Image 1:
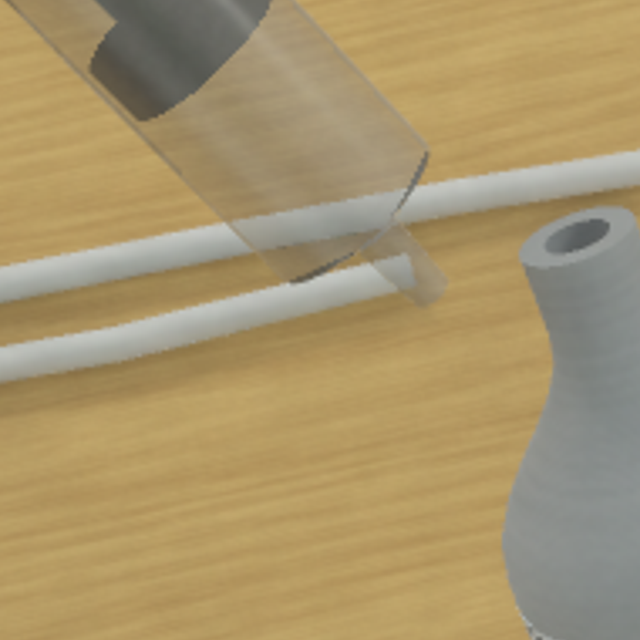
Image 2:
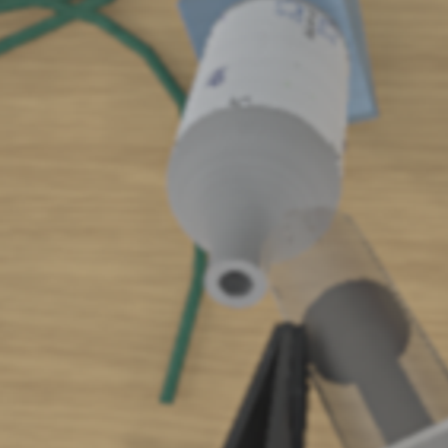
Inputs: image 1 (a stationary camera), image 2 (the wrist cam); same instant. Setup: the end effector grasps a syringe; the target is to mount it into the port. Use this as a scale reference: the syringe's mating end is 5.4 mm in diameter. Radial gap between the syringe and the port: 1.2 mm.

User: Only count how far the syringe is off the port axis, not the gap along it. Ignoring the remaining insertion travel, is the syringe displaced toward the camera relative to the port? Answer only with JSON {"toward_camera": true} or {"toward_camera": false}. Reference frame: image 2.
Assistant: {"toward_camera": true}
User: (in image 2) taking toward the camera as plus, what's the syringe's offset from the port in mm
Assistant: +26.6 mm
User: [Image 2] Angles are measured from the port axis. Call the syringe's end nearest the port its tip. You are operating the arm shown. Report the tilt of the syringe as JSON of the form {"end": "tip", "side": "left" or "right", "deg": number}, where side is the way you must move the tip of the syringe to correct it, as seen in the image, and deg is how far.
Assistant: {"end": "tip", "side": "right", "deg": 20}
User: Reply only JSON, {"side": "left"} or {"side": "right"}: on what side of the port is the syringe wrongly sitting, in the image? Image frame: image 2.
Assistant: {"side": "right"}
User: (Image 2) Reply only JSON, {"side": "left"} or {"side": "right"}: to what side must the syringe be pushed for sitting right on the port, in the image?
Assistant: {"side": "left"}
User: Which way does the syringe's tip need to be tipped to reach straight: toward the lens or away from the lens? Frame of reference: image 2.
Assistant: Toward the lens, by 6°.
